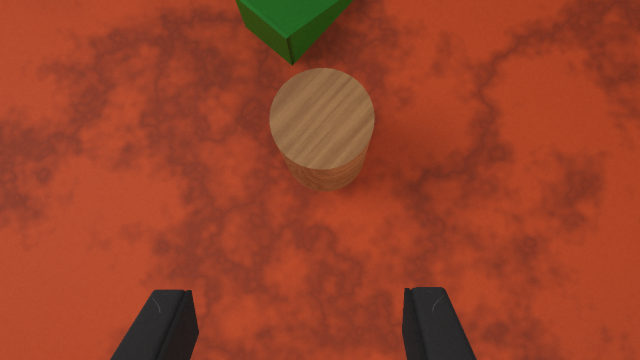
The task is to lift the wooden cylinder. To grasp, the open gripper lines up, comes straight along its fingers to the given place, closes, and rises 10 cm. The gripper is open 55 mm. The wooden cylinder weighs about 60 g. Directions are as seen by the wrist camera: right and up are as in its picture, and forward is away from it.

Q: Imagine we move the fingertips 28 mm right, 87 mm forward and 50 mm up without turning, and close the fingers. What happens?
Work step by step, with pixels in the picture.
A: Open fingertips: (308, 147) and (431, 145)
Their height above the table: 50 mm
Way in: a finger hits the wooden cylinder at (305, 166).
Answer: A finger hits the wooden cylinder on the way in.
